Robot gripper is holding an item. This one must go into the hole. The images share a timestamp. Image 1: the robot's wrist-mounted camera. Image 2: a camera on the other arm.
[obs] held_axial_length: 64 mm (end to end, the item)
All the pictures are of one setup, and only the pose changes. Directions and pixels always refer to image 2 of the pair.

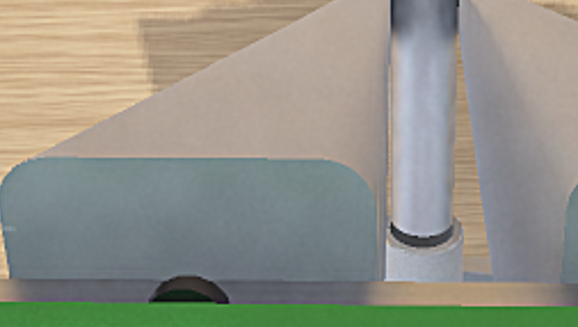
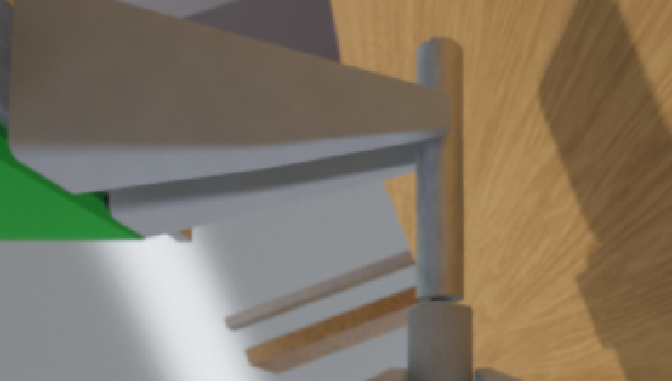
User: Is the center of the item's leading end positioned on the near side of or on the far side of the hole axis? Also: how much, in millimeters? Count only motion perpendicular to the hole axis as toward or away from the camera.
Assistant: 0.0 mm

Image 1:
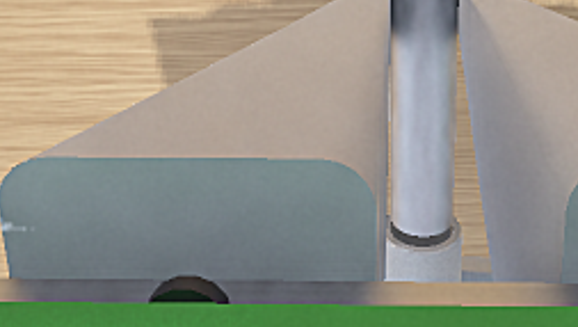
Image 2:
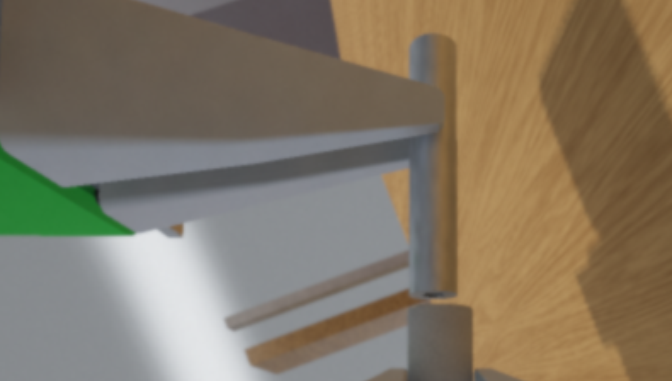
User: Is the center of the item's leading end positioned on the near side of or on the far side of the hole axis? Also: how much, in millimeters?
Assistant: 0.1 mm to the near side

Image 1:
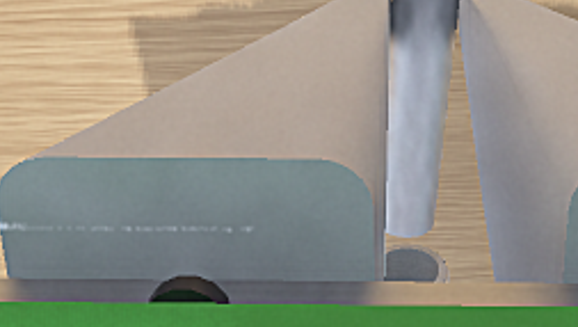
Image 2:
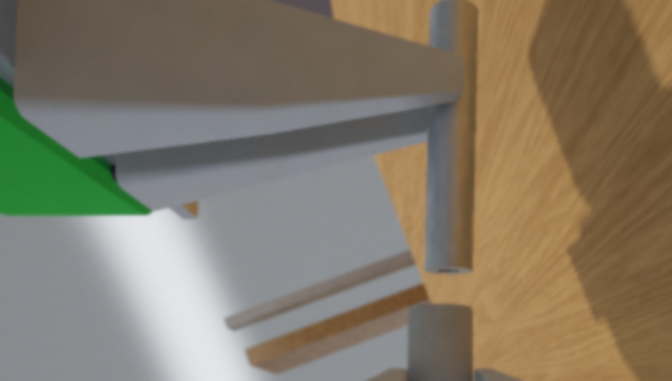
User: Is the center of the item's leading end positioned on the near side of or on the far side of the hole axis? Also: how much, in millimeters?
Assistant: 0.9 mm to the far side
